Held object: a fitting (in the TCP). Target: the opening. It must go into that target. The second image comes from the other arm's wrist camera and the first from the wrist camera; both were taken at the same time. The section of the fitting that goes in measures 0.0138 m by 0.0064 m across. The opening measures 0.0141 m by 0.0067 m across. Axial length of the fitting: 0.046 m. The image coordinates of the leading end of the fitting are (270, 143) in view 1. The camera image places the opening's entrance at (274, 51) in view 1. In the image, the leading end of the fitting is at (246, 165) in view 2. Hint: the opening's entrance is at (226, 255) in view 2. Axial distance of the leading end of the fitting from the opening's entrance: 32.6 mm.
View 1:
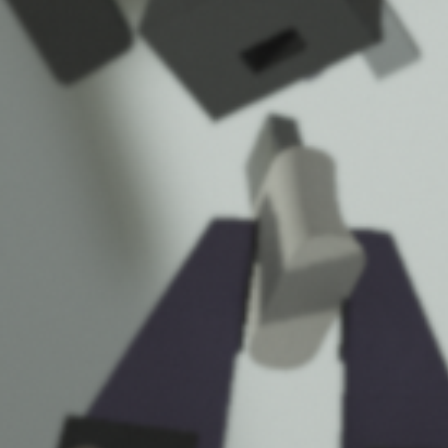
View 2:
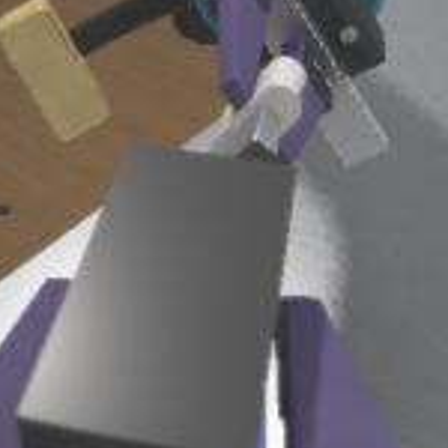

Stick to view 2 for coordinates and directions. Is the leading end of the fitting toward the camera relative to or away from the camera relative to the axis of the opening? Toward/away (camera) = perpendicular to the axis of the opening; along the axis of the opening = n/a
Away

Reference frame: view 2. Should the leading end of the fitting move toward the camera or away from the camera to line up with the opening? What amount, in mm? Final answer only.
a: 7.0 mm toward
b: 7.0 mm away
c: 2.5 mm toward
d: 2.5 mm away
c

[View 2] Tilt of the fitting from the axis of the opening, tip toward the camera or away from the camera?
Toward

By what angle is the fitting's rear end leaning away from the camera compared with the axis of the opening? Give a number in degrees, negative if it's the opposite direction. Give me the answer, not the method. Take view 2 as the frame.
13

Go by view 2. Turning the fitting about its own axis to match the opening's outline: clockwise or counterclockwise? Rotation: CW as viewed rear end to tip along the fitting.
Clockwise

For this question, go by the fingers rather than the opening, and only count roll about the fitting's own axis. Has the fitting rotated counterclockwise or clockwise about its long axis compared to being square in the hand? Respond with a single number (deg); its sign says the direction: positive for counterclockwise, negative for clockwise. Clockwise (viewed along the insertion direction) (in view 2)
-17
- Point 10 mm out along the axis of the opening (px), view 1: (270, 79)
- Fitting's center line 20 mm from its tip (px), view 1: (283, 206)
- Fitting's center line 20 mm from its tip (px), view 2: (254, 133)
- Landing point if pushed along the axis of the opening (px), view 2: (224, 264)
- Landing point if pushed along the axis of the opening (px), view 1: (283, 46)

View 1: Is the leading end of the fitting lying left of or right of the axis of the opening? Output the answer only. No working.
Right

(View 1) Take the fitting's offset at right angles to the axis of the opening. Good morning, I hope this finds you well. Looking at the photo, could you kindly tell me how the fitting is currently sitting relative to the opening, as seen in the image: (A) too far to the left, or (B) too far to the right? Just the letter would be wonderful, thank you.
B

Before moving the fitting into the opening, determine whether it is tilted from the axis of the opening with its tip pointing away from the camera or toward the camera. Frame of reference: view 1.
Away

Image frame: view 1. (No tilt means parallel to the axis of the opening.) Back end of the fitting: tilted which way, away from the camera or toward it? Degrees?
Toward the camera, 8°
